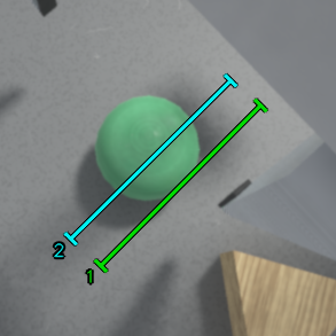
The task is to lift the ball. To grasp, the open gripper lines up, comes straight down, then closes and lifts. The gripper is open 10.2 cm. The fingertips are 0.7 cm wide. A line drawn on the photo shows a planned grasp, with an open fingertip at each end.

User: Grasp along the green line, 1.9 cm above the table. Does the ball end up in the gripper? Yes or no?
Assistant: No
